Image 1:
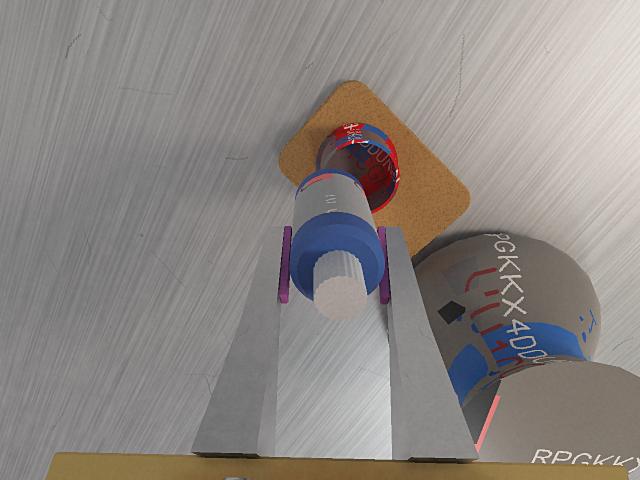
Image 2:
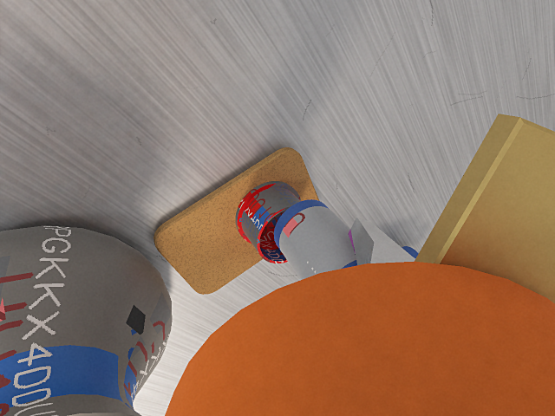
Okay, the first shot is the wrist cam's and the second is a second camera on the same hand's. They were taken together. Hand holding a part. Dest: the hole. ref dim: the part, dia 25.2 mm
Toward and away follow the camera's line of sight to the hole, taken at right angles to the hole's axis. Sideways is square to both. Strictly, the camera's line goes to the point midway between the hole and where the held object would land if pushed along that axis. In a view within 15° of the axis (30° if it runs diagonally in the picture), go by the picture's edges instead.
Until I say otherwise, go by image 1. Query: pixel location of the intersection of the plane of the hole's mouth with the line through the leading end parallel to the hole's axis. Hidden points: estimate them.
[329, 191]

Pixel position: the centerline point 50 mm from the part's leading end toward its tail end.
[338, 275]

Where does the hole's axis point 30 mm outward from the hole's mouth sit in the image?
[366, 209]

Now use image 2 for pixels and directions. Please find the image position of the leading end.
[300, 224]

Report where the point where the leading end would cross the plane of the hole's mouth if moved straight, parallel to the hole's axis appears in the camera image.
[289, 212]

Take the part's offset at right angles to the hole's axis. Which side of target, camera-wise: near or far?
Near.

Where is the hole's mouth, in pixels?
[288, 235]

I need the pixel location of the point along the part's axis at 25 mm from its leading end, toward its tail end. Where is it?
[332, 262]

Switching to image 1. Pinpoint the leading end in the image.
[330, 200]

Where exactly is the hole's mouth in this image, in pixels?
[359, 179]

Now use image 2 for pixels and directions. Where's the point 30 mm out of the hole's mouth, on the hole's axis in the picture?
[325, 278]

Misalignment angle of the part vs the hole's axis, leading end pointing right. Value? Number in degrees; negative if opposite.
2.6

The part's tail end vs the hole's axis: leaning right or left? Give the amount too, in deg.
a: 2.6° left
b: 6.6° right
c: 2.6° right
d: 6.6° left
a

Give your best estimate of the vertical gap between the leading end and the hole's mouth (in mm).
9.9 mm

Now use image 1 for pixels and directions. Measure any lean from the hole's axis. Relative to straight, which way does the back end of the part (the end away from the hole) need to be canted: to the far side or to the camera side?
Camera side

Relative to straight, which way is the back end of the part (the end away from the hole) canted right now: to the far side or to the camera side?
Far side

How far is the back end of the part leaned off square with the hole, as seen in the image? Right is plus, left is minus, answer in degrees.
1.9°

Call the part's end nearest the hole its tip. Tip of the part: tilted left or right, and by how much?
Left by 1.9°
